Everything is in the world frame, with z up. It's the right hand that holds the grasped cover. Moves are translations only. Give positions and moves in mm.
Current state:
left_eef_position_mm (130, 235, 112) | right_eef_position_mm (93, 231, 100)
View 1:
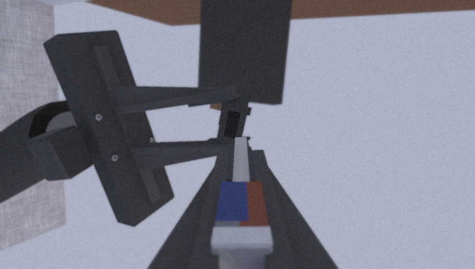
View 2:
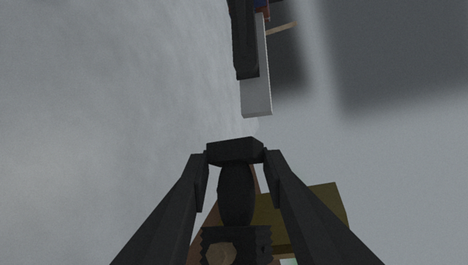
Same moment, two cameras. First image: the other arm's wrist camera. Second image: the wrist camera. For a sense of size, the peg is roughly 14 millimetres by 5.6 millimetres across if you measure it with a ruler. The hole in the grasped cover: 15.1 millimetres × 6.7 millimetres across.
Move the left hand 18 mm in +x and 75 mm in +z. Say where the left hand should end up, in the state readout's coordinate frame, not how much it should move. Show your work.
Now at (130, 235, 112)
Move by (18, 0, 75)
x: 130 + 18 = 148
y: 235 + 0 = 235
z: 112 + 75 = 187
Answer: (148, 235, 187)
